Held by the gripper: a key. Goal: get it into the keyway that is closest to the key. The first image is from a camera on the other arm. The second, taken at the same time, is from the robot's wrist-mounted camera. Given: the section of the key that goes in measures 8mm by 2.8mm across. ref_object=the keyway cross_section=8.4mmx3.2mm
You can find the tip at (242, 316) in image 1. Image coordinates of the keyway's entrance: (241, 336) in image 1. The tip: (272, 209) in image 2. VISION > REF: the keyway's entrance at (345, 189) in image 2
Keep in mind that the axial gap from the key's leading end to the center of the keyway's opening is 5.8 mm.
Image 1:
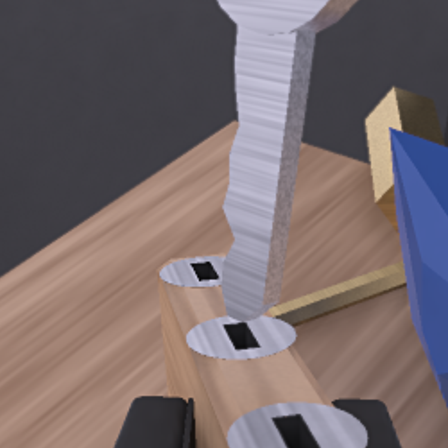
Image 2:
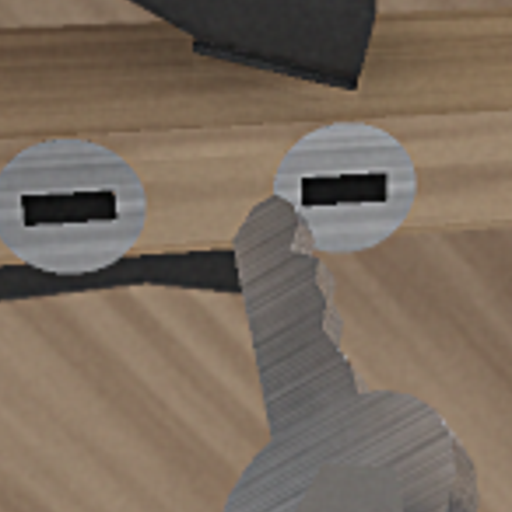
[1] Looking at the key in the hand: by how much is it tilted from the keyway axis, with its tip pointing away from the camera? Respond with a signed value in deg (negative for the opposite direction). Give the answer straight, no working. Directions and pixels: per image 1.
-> -1
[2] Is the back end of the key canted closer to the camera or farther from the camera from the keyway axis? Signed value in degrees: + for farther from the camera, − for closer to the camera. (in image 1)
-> 1
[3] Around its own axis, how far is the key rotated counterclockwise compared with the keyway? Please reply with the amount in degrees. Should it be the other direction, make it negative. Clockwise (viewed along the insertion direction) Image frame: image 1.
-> 32
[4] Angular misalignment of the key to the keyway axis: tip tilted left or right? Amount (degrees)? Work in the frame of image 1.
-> left, 8°
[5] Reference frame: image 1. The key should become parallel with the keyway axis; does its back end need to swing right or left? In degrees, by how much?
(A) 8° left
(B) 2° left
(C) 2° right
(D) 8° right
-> A
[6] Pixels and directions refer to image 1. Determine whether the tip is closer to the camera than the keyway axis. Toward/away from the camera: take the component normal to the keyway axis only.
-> yes
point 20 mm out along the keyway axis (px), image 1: (234, 176)
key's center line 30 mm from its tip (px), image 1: (275, 32)
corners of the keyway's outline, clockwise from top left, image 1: (222, 325), (245, 322), (260, 347), (235, 350)
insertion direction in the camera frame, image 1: [0.05, 0.88, 0.48]
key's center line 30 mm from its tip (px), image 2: (324, 426)
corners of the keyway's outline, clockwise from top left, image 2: (301, 177), (388, 171), (387, 200), (302, 206)
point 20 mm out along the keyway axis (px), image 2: (384, 289)
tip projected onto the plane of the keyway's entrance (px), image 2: (264, 182)
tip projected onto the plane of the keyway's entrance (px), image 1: (244, 362)
